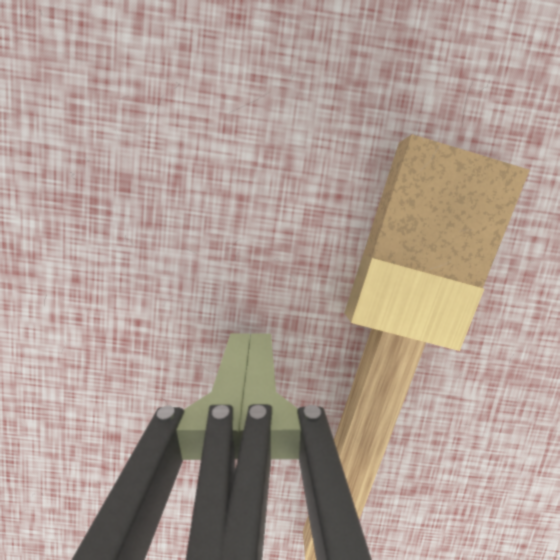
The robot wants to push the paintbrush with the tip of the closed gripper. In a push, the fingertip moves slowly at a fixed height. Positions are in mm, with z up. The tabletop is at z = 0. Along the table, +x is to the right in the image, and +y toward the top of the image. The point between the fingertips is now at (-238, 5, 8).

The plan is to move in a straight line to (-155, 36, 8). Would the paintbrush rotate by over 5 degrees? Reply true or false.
true

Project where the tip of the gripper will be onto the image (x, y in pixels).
(461, 270)

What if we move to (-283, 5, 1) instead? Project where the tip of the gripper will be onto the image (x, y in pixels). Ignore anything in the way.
(146, 340)

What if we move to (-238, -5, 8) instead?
(251, 369)
